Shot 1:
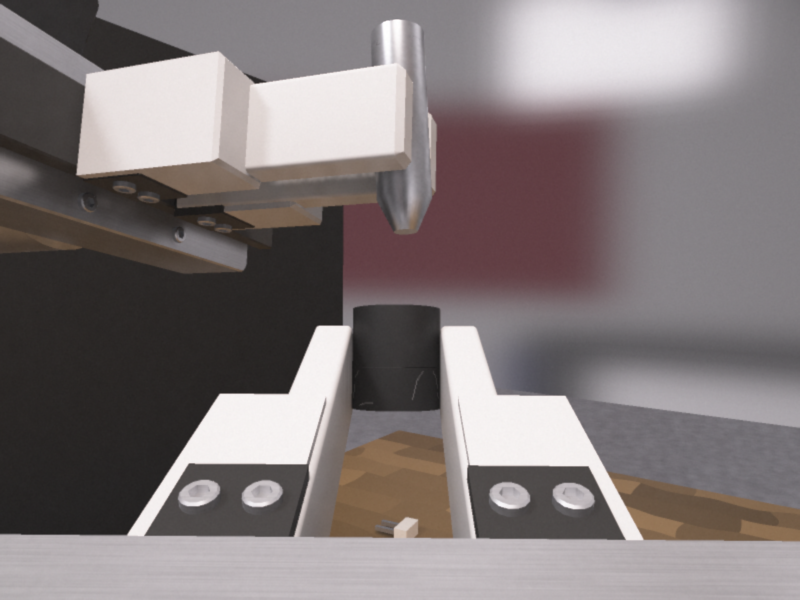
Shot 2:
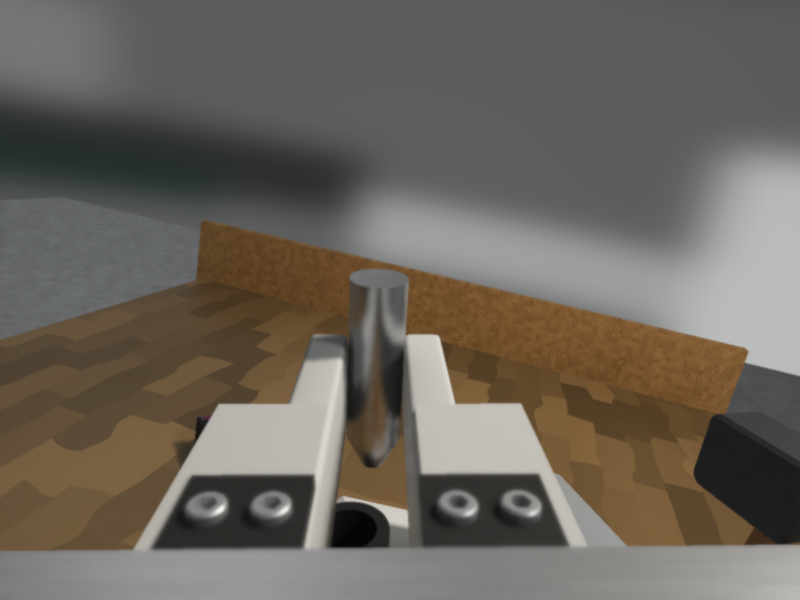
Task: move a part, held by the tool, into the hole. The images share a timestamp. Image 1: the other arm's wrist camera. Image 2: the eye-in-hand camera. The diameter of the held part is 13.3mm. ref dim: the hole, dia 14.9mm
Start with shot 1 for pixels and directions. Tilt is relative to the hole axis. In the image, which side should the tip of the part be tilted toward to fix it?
Left
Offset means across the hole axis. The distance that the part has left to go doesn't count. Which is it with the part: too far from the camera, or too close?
Too close to the camera, 6.9 mm.
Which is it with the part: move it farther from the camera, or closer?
Move it farther from the camera, 6.9 mm.
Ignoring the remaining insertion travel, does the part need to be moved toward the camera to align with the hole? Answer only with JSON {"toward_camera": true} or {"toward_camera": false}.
{"toward_camera": false}
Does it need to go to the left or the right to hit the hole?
left
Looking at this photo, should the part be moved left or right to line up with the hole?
It should be moved left.
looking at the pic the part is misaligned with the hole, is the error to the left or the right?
to the right
